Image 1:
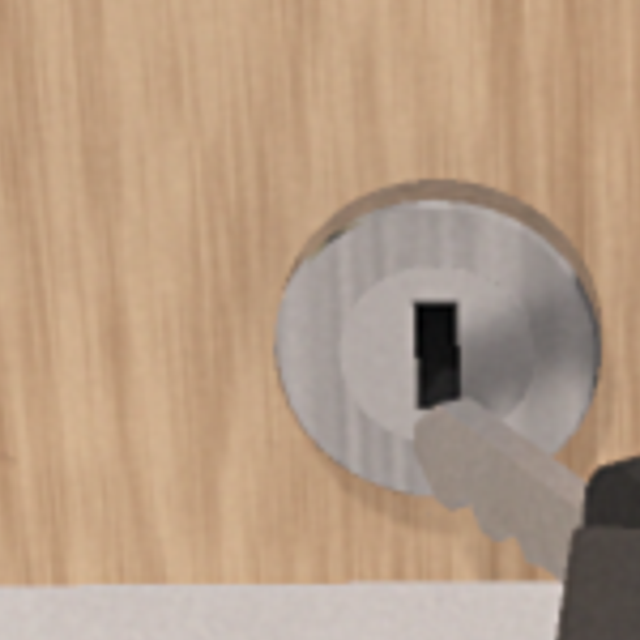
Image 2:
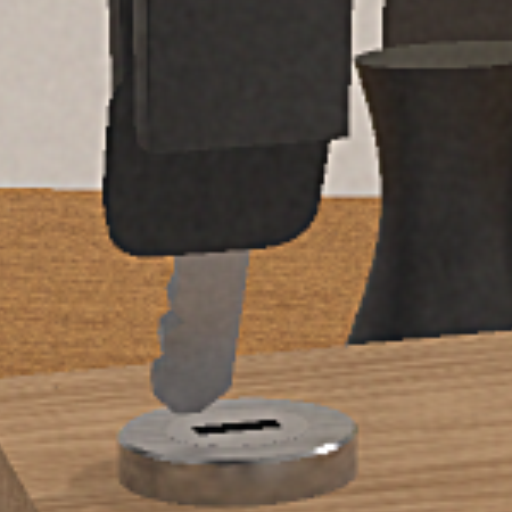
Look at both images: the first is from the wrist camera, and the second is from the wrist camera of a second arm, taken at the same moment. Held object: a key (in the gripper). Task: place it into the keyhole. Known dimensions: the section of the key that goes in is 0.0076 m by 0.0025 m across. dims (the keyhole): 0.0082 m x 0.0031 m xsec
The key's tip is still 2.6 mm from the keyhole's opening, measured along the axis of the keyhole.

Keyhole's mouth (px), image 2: (236, 427)
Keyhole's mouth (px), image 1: (437, 355)
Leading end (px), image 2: (186, 404)
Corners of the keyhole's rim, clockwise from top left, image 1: (412, 301), (458, 300), (461, 408), (416, 409)
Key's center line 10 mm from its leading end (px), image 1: (507, 492)
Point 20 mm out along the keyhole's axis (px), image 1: (418, 488)
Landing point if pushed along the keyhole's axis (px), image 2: (186, 431)
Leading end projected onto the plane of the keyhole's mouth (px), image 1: (432, 417)

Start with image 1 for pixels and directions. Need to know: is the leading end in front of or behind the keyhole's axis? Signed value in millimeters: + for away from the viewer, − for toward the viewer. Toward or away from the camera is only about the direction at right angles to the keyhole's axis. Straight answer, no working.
4.8

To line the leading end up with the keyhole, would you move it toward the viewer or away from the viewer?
Toward
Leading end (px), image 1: (430, 433)
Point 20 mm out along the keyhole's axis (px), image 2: (235, 215)
